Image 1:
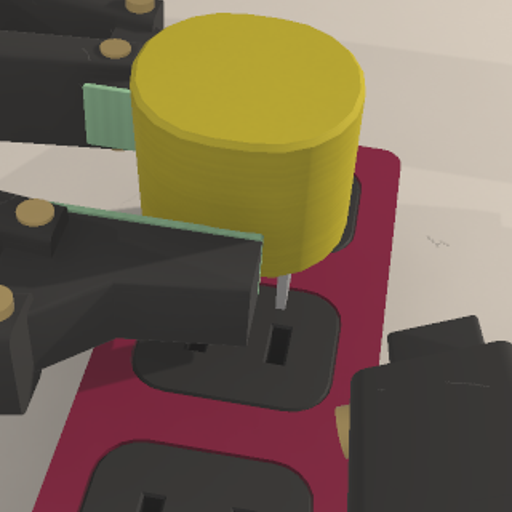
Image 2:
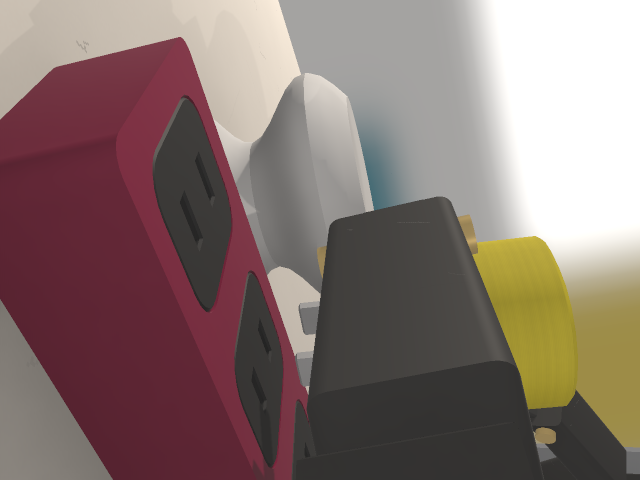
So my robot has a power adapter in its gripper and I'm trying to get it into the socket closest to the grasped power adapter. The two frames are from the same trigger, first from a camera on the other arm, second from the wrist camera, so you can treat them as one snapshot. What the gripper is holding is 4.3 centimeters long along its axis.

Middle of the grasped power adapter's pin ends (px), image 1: (243, 288)
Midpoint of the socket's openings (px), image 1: (238, 337)
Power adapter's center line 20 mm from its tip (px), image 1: (245, 201)
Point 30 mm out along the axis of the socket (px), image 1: (247, 197)
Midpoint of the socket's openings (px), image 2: (262, 364)
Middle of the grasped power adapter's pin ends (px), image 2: (299, 343)
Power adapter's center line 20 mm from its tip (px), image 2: (415, 331)
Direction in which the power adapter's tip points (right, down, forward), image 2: [-0.99, 0.11, 0.09]
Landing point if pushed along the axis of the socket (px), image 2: (256, 351)
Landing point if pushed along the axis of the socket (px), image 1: (241, 321)
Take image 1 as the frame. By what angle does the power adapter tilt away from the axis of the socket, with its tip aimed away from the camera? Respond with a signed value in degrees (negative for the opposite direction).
5
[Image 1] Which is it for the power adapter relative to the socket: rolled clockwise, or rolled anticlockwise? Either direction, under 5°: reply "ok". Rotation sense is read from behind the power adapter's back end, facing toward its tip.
ok
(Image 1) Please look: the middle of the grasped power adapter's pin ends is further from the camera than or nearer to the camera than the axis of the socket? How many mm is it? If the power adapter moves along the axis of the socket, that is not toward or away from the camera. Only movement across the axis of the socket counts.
3.6 mm further
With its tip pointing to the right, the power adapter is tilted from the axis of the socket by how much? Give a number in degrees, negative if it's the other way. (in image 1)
1
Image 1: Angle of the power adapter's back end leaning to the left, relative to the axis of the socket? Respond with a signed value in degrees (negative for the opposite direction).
1
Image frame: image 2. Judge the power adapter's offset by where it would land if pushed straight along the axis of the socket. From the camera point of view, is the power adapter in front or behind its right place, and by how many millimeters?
In front, 2.6 mm
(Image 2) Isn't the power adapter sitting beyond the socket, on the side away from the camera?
No
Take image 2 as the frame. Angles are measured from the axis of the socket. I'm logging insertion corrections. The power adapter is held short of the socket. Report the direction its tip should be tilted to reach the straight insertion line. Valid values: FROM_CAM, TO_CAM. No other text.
FROM_CAM
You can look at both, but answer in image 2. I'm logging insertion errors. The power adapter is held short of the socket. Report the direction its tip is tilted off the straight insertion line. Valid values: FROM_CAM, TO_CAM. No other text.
TO_CAM
